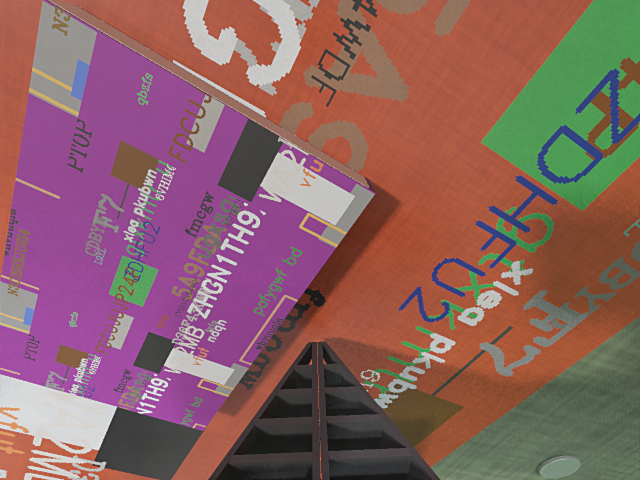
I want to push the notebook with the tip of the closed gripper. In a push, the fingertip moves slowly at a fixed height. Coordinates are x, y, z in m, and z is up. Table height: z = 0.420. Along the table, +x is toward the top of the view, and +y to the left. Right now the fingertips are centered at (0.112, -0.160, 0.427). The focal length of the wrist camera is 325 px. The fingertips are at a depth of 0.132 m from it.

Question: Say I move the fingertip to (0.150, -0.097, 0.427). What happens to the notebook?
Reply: It slides along with almost no turn.

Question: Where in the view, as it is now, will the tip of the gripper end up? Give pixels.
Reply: (132, 274)

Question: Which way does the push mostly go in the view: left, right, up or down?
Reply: left

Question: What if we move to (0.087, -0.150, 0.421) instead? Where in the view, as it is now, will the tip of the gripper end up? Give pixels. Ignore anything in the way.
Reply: (296, 378)

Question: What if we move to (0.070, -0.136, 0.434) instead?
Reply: (264, 429)

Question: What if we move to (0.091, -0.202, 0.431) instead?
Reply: (415, 388)

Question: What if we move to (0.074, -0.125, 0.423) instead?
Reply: (243, 400)

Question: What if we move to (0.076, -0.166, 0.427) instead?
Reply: (330, 402)
